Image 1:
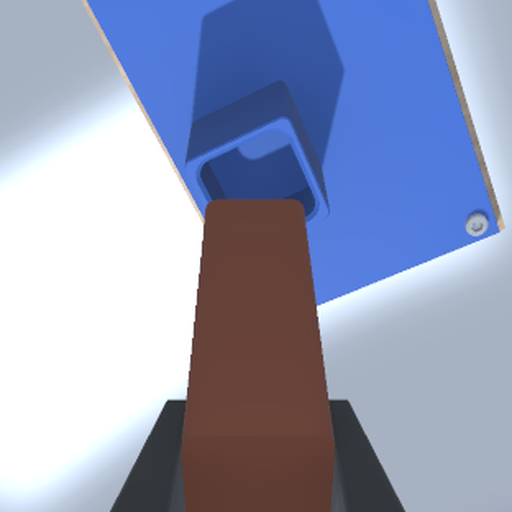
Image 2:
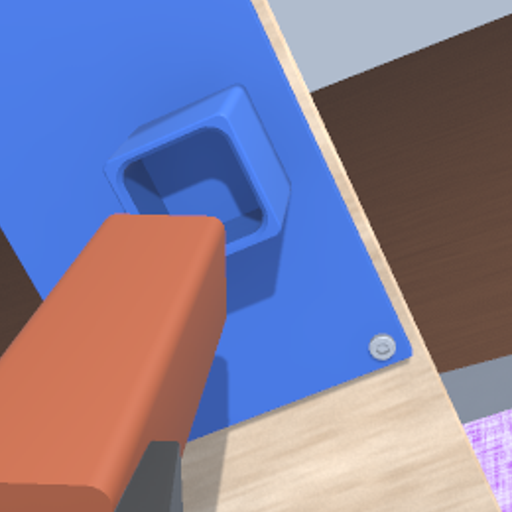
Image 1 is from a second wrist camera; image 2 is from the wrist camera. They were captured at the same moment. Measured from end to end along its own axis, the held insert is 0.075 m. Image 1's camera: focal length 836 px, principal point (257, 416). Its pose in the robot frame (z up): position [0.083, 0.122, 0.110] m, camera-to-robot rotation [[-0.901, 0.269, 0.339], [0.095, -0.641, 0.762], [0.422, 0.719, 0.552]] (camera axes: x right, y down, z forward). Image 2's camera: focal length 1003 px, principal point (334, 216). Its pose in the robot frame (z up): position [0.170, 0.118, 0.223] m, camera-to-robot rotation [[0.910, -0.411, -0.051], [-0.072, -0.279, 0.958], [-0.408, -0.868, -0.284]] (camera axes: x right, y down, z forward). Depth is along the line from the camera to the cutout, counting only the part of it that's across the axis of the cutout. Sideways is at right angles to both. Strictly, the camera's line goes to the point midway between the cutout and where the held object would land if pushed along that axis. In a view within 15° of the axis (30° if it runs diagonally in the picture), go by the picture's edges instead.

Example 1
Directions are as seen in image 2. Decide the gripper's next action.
Roll the held insert 25 deg counterclockwise, as seen from its tail end. Move the held insert 1.8 mm left and 1.0 mm closer to the camera. Then slide it straight in.
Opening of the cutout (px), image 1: (258, 190)
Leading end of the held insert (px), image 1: (254, 245)
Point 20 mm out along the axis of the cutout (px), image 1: (259, 226)
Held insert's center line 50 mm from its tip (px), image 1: (256, 385)
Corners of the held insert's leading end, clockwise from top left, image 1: (204, 199), (304, 199), (301, 288), (208, 288)
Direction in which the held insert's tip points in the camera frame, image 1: [-0.01, -0.61, 0.80]
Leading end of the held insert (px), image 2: (165, 271)
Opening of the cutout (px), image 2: (192, 199)
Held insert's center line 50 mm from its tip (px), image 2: (84, 431)
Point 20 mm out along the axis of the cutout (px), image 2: (173, 234)
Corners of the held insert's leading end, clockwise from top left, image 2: (102, 213), (224, 216), (227, 328), (109, 325)
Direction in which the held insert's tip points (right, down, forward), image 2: [0.03, -0.32, 0.95]
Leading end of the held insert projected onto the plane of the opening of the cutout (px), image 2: (198, 208)
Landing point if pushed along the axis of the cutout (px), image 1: (253, 183)
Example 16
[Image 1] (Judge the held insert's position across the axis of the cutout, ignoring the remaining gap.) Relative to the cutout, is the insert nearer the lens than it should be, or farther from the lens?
Nearer
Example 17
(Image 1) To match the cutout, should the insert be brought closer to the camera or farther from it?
Farther
